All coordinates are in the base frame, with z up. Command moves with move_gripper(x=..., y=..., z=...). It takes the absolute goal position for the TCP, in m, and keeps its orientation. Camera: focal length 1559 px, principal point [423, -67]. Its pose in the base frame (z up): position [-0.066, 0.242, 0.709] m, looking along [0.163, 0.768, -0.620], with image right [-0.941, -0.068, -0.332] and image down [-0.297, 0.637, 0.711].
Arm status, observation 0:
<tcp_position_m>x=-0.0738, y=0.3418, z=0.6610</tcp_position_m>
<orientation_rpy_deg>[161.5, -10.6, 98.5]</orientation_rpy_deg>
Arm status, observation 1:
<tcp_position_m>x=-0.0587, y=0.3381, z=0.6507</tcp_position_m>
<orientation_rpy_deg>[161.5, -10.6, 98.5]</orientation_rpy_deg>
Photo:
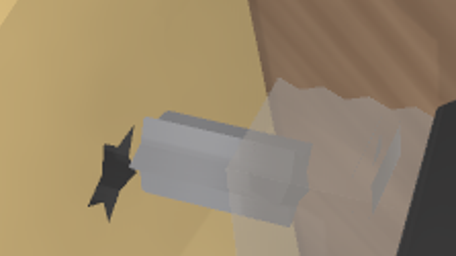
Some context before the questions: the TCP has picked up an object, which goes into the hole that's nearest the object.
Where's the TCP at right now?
x=-0.0587, y=0.3381, z=0.6507
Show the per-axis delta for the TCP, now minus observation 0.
x=0.0151, y=-0.0037, z=-0.0103
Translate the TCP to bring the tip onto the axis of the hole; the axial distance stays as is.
move_gripper(x=-0.0592, y=0.3423, z=0.6513)
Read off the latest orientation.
[161.5, -10.6, 98.5]
